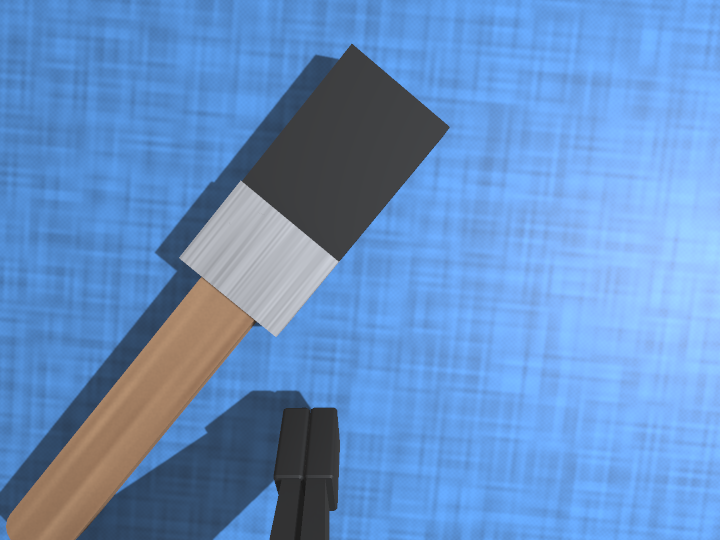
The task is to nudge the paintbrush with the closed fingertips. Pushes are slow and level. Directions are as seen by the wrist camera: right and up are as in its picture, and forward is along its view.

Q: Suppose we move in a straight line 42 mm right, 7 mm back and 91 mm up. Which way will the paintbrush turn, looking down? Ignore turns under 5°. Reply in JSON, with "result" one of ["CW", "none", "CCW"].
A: {"result": "none"}
